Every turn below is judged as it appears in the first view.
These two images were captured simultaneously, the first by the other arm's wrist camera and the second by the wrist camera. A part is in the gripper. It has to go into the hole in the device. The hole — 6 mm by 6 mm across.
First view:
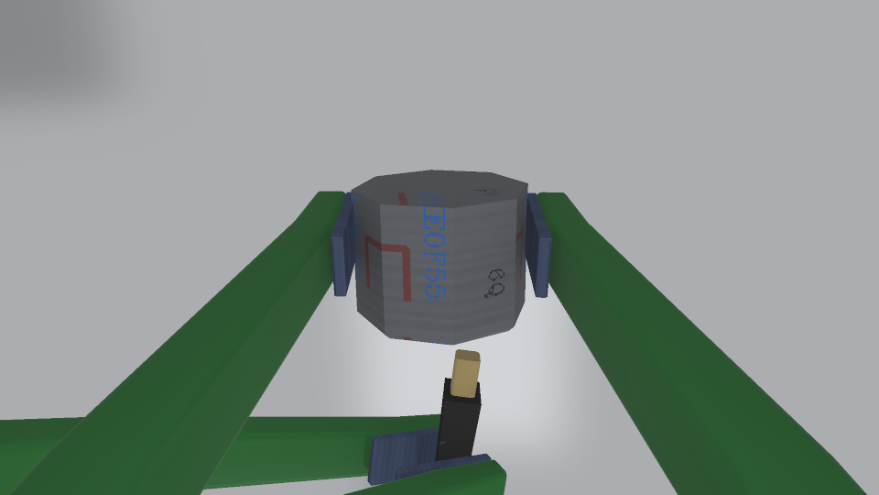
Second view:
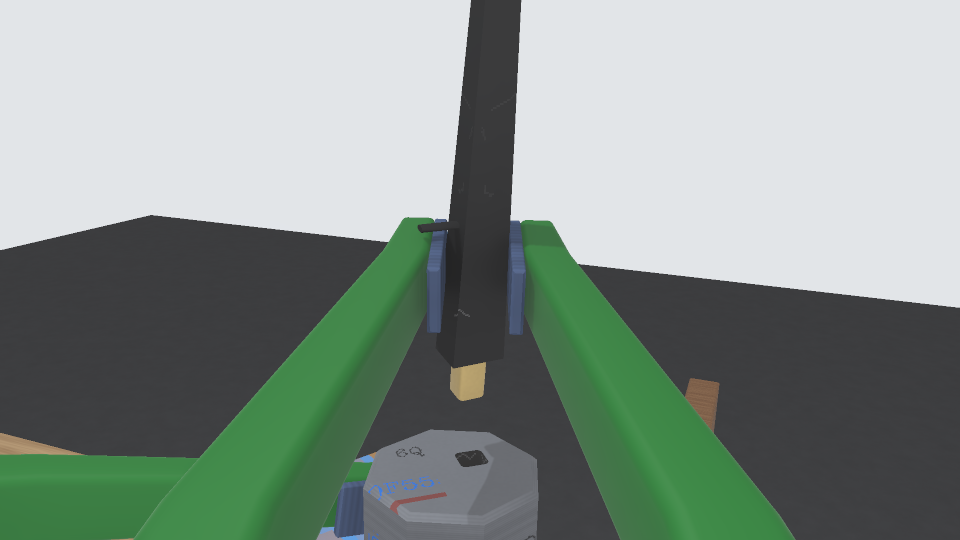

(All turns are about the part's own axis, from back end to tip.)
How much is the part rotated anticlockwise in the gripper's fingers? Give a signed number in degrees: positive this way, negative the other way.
-27.2
